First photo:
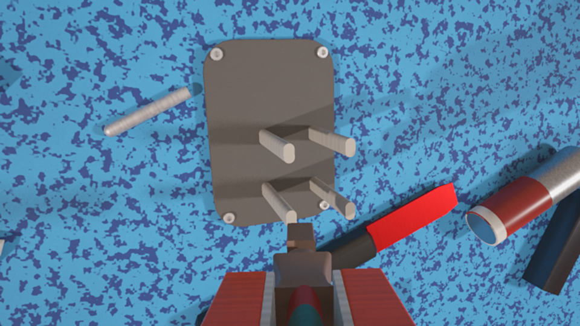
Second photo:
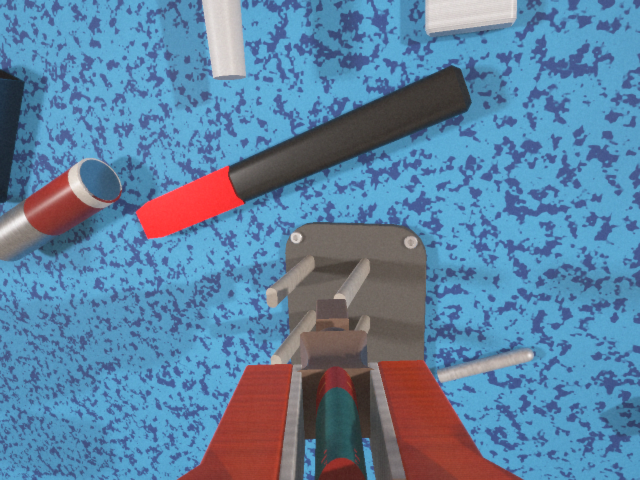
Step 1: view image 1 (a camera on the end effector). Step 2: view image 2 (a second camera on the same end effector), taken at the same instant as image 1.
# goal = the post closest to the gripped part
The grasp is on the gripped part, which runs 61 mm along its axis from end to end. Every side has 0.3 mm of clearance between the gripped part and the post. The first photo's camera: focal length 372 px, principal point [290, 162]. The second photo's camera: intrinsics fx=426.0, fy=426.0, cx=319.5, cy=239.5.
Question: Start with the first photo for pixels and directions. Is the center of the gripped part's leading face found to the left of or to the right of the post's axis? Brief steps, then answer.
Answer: Leading end at [300, 238], post at [291, 219]
Gap along the axis ≈ 12.6 mm
Pushed straight on, it lands at [288, 223]
Its miss has a component of 2.9 px left
Scale that way ≈ 2.82 px/mm
Offset = 2.9 / 2.82 = 1.0 mm
=> left

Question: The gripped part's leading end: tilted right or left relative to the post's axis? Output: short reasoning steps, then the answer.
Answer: Leading end at [300, 238]
30 mm back along its center line: [303, 294]
If it were straight, that would be at [340, 289]
The difference has a component of 35.8 px left
At about 4.06 px/mm, that's 35.8 / 4.06 = 8.8 mm
Its tail end leans asin(8.8 / 30) = 17° that way, so its leading end points right
=> right

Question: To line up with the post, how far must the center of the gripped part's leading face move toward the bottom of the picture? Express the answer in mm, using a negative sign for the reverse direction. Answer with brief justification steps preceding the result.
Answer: Leading end at [300, 238], post at [291, 219]
Gap along the axis ≈ 12.6 mm
Pushed straight on, it lands at [288, 223]
Its miss has a component of 3.7 px toward the bottom of the picture
Scale that way ≈ 2.75 px/mm
Offset = 3.7 / 2.75 = 1.3 mm
=> -1.3

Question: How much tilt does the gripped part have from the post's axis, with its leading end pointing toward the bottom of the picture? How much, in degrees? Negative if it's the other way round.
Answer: -1
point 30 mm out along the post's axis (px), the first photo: [324, 259]
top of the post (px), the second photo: [339, 303]
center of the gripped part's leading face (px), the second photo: [331, 317]
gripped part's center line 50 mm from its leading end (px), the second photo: [339, 450]
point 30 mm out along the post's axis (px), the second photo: [307, 352]
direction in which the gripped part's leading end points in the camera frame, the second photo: [0.00, -0.24, 0.97]
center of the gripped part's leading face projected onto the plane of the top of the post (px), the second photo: [343, 300]

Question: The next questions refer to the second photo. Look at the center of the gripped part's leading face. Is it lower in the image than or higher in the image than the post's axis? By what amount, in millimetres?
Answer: higher, 1.4 mm

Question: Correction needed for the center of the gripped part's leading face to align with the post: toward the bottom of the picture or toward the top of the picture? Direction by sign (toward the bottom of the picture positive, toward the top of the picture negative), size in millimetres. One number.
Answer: +1.4
